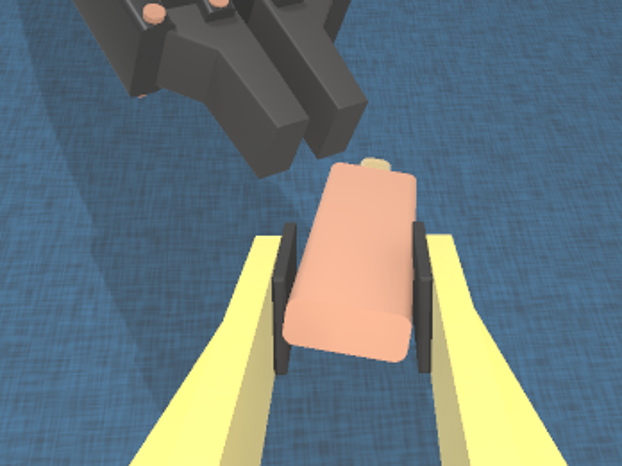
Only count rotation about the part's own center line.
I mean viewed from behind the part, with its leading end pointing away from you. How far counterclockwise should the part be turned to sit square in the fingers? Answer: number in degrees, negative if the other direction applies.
9
